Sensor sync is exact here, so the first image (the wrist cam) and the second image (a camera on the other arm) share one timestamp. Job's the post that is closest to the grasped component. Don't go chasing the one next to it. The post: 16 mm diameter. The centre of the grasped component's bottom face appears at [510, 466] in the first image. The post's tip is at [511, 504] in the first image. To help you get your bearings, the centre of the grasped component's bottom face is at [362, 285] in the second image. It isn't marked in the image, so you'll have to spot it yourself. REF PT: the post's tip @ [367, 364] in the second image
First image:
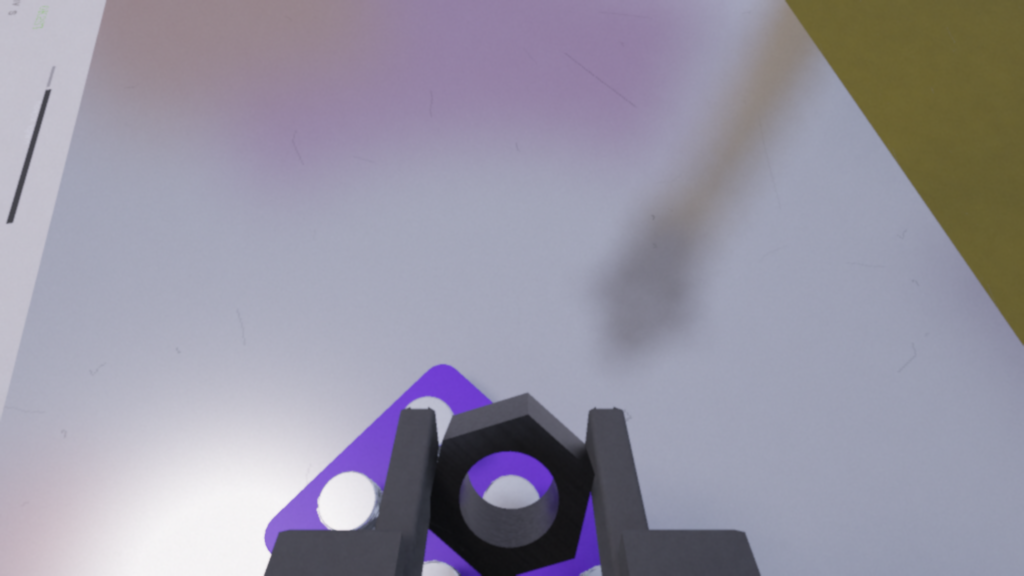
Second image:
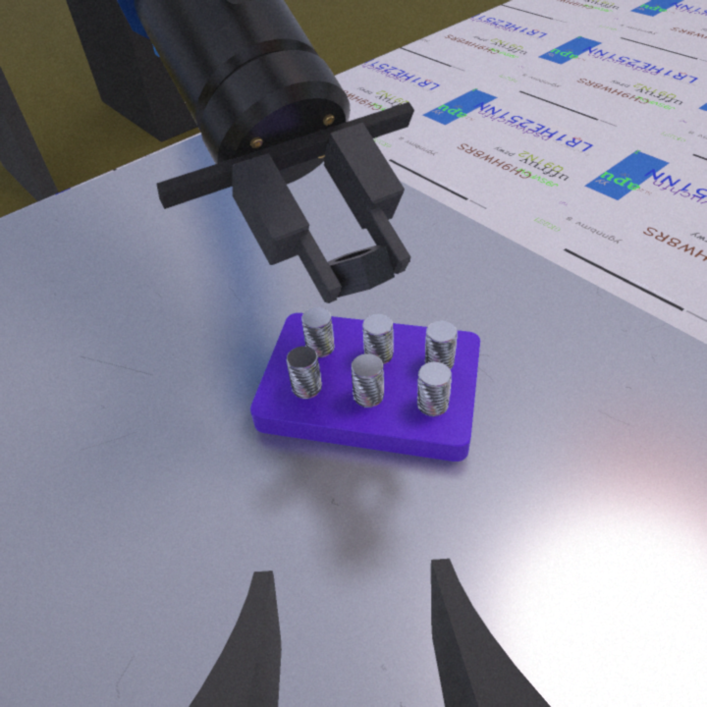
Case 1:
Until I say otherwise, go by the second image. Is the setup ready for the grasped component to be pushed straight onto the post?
Not yet. Swing the grasped component's back end 14° right and 32° toward the camera, pivoting on its lower end. Shift the grasped component 1 mm toward the camera. Then push it straight on.
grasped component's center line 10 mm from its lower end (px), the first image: [509, 490]
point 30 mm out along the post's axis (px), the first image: [511, 482]
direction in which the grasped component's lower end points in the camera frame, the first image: [0.02, -0.09, 1.00]
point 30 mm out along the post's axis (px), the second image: [364, 320]
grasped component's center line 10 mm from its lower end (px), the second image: [355, 263]
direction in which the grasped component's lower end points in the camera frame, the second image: [0.31, 0.92, 0.25]
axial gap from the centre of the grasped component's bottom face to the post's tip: 50 mm
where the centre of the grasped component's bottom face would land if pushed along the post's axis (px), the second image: [366, 363]
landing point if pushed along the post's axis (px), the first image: [509, 507]
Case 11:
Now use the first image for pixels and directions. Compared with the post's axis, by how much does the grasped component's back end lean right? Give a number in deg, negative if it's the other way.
-2
